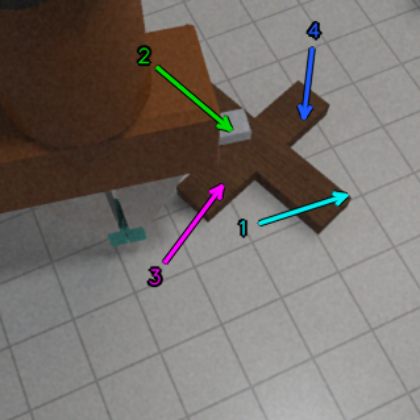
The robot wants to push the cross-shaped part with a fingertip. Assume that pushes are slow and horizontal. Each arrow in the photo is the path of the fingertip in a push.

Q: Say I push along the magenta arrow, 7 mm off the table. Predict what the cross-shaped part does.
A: It slides along with almost no turn.
